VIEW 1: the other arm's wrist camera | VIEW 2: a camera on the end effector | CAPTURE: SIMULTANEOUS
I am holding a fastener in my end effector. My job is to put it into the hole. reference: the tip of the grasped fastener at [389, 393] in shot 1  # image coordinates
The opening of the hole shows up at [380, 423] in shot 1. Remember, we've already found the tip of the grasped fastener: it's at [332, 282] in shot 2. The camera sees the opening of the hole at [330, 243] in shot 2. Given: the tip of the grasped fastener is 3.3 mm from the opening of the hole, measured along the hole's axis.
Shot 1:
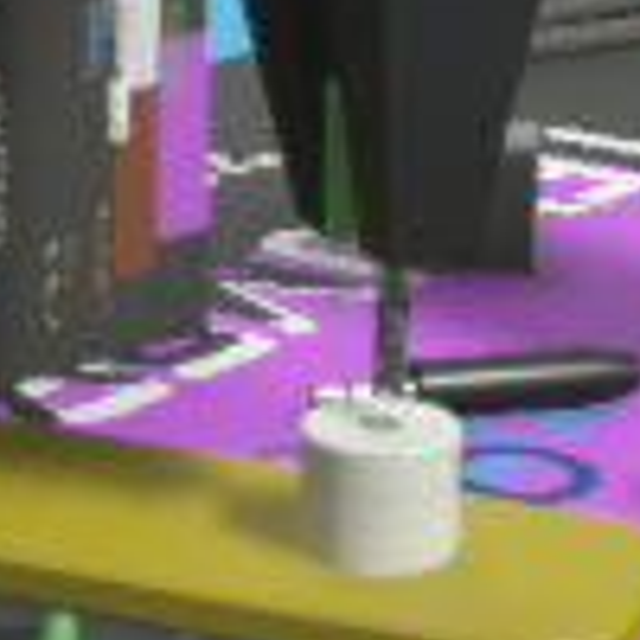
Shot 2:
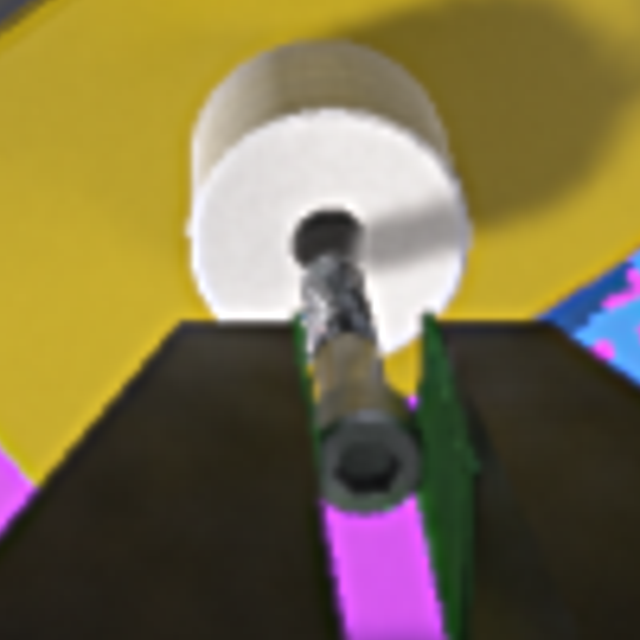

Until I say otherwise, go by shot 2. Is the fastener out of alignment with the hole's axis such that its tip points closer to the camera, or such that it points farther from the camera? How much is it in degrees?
0°
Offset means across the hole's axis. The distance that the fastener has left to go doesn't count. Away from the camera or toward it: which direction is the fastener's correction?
Toward the camera.
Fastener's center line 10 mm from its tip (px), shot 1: [391, 305]
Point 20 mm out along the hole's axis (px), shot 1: [384, 247]
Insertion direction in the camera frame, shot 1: [-0.02, 0.94, 0.35]
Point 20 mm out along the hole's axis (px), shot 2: [352, 393]
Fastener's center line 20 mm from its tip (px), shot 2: [362, 442]
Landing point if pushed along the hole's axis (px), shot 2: [328, 260]
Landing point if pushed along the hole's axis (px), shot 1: [389, 421]
